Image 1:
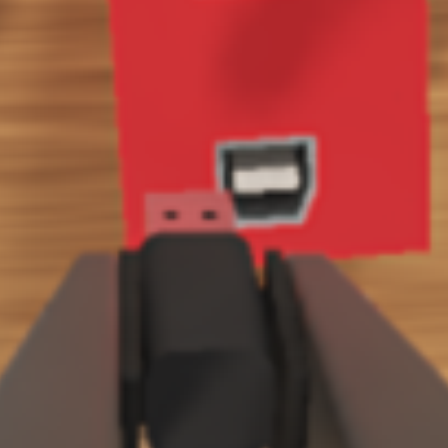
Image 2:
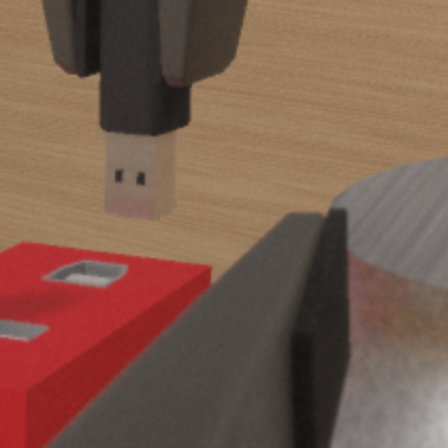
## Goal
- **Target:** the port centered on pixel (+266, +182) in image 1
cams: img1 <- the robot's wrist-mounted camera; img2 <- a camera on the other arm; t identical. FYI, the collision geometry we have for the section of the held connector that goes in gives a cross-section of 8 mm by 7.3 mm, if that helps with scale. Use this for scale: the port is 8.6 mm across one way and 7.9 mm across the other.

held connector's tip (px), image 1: (186, 226)
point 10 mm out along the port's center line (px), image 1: (275, 220)
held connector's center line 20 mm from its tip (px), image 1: (199, 324)
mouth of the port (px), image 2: (89, 273)
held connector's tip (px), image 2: (144, 211)
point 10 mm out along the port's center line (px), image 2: (90, 204)
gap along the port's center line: 9.8 mm
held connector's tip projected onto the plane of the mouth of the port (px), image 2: (143, 280)
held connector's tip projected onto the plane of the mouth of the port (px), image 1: (182, 188)
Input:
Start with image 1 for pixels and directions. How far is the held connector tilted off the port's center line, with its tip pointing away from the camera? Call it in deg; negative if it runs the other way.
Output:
-2.1
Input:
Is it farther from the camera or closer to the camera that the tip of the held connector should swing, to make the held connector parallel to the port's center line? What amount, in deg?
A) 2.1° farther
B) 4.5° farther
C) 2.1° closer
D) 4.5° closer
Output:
A
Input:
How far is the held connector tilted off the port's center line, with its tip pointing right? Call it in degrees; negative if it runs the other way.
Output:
-0.6
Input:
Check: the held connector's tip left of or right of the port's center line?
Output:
left
